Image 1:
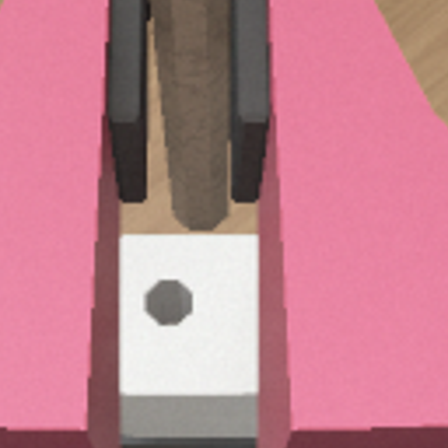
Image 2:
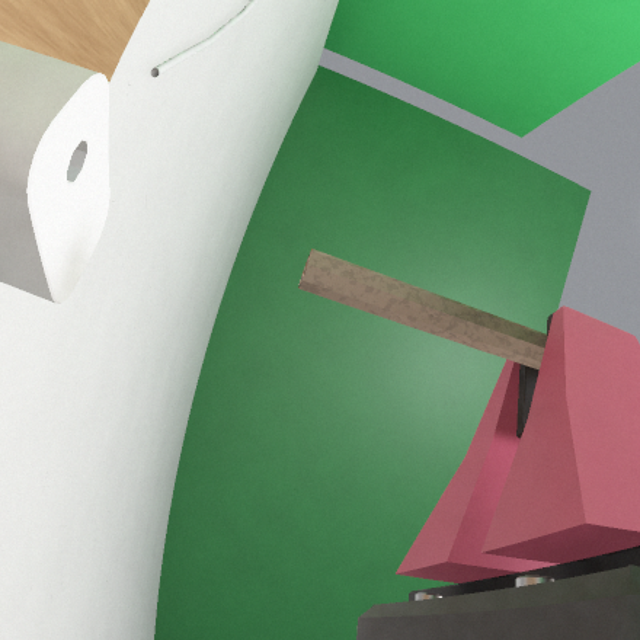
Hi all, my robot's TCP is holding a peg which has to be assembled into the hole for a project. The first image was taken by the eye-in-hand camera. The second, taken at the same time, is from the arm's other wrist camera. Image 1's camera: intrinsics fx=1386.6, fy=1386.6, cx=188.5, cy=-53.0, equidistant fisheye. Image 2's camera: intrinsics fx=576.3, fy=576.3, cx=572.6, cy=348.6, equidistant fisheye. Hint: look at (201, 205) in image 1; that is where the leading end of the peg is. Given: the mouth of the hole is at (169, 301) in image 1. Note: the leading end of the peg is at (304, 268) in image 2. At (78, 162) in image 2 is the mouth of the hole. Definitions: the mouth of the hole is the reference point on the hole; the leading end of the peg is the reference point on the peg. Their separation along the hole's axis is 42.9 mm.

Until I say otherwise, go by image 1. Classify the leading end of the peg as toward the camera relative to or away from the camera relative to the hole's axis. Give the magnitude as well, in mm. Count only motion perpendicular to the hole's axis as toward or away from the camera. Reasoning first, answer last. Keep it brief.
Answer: Image 1: tip at (201, 205), hole at (169, 301)
Image 2: tip at (304, 268), hole at (78, 162)
Let g be the gap along the axis, d the offset away from image 1's camera, and s the offset to the right in image 1
s ≈ 5.4 mm
In image 1 it looks 10.7 mm out along the axis: 0.28 g + 0.96 d - 0.05 s = 10.7
In image 2 it looks 41.0 mm out along the axis: 0.92 g + 0.2 d + 0.33 s = 41.0
Solving: g = 42.9 mm, d = -1.1 mm
Answer: toward, 1.1 mm
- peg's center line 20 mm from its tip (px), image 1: (197, 139)
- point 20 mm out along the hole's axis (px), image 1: (163, 260)
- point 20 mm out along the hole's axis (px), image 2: (183, 200)
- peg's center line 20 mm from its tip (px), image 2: (413, 306)
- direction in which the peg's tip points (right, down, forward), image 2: [-0.82, -0.30, -0.49]
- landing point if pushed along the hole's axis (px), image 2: (78, 187)
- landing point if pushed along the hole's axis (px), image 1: (206, 305)
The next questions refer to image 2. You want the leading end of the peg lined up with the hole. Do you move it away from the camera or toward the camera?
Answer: toward
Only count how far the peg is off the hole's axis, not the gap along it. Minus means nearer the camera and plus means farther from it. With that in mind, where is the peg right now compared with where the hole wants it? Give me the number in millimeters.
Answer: +4.1 mm
